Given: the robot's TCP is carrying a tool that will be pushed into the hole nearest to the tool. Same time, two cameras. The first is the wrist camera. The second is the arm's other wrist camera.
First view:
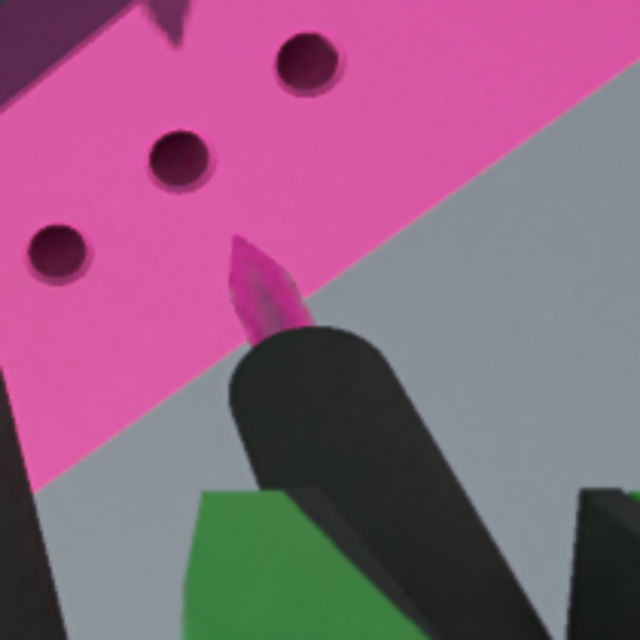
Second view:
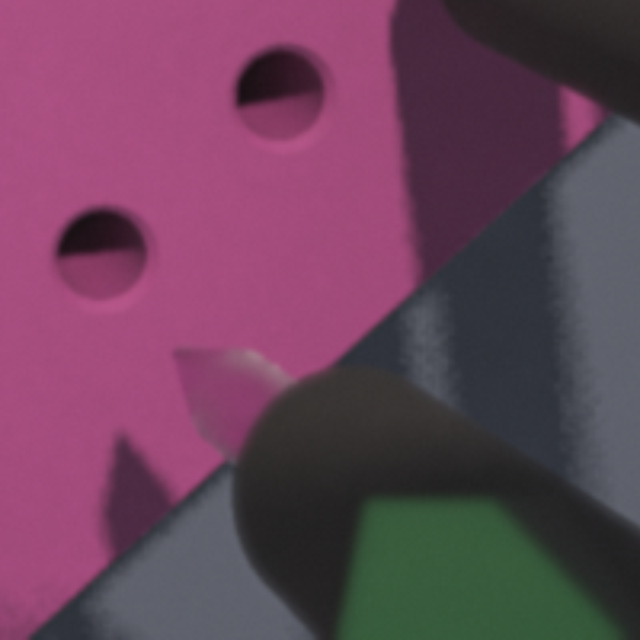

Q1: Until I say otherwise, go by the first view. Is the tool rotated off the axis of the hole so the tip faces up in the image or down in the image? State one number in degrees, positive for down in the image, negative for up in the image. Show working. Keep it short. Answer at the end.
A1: Tip at [237, 237]
20 mm back along its center line: [343, 462]
If it were straight, that would be at [380, 423]
The difference has a component of 42.4 px down in the image
At about 19.07 px/mm, that's 42.4 / 19.07 = 2.2 mm
Its back end leans asin(2.2 / 20) = 6° that way, so its tip points up in the image
Answer: -6

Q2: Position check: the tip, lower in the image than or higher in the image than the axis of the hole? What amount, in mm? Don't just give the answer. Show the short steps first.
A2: Tip at [237, 237], hole at [180, 160]
Gap along the axis ≈ 12.1 mm
Pushed straight in, it lands at [182, 166]
Its miss has a component of 6.4 px down in the image
Scale that way ≈ 12.73 px/mm
Offset = 6.4 / 12.73 = 0.5 mm
Answer: 0.5 mm lower

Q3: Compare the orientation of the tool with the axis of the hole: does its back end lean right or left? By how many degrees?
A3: 4° left
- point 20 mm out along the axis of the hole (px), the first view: [281, 289]
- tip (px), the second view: [179, 354]
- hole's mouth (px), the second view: [104, 258]
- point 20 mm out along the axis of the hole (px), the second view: [249, 456]
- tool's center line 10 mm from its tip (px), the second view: [284, 439]
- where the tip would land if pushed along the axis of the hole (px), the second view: [101, 248]

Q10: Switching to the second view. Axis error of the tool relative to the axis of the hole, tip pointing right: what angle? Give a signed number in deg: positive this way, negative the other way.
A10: -4

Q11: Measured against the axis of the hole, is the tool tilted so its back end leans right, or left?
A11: right
